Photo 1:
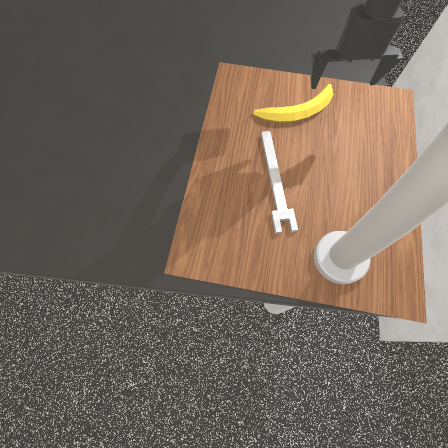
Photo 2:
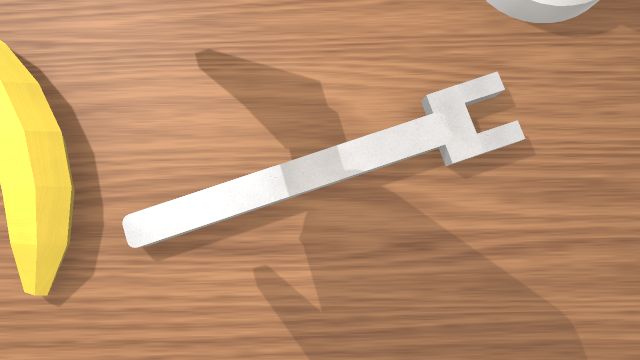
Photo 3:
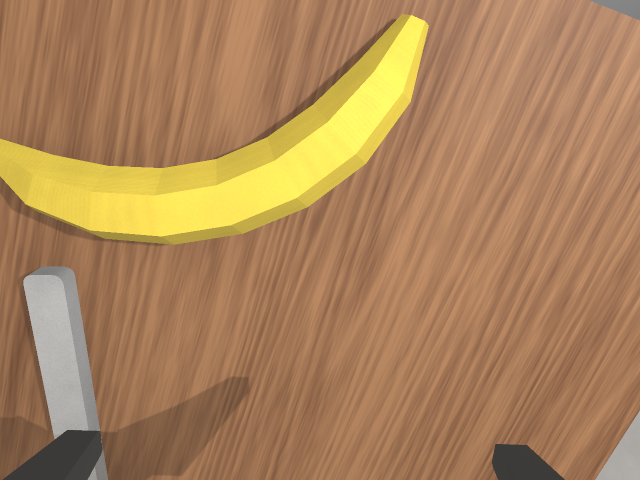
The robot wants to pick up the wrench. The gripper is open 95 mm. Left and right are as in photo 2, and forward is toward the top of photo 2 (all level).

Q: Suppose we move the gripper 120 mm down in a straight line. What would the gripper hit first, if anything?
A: The table
